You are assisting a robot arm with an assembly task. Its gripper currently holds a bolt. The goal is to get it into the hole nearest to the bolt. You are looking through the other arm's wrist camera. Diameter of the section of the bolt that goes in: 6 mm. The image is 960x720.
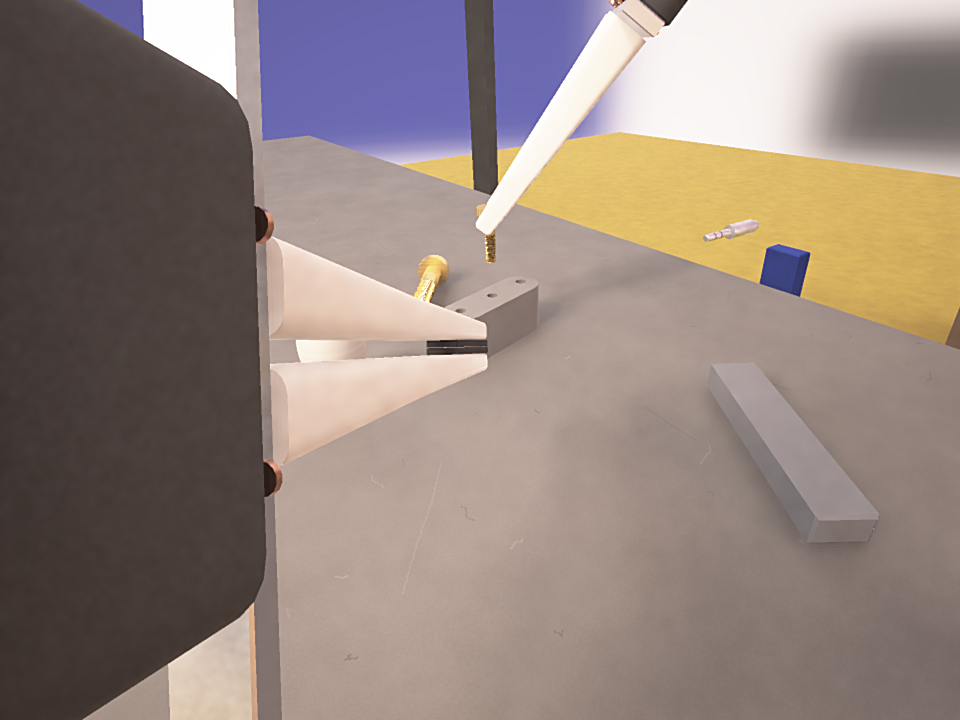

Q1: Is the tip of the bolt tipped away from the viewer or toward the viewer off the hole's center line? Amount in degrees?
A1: 0°
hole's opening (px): (492, 295)
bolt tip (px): (491, 261)
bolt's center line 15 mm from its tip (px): (490, 235)
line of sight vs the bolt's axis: 70°
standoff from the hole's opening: 2.10 cm
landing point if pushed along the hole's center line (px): (492, 295)
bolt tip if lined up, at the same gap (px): (491, 261)
